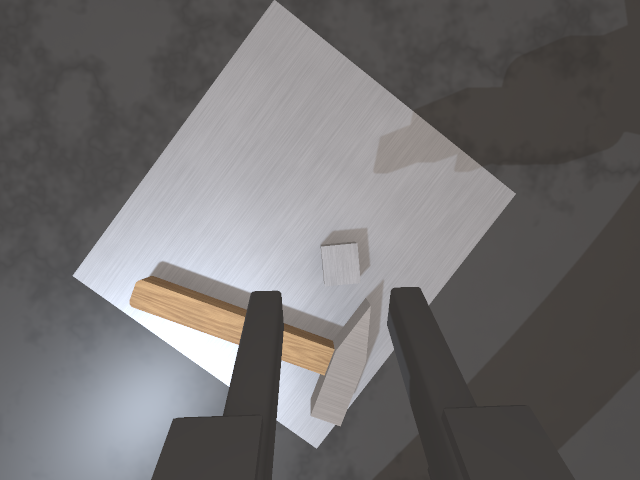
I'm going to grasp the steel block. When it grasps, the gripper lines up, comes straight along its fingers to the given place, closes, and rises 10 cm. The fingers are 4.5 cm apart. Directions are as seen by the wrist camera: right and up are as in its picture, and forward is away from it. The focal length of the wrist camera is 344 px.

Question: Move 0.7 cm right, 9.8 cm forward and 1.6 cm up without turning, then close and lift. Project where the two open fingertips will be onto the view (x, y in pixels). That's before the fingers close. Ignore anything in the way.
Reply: (308, 258) and (371, 257)

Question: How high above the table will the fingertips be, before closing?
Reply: 2.5 cm

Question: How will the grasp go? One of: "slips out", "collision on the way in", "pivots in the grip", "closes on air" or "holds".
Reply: closes on air

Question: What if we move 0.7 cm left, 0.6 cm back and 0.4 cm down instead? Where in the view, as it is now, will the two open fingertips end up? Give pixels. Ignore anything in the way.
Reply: (262, 323) and (373, 320)

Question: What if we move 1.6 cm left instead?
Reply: (244, 309) and (350, 306)

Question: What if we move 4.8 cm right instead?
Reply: (396, 310) and (500, 307)

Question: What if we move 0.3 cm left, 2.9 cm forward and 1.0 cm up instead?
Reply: (283, 279) and (372, 277)
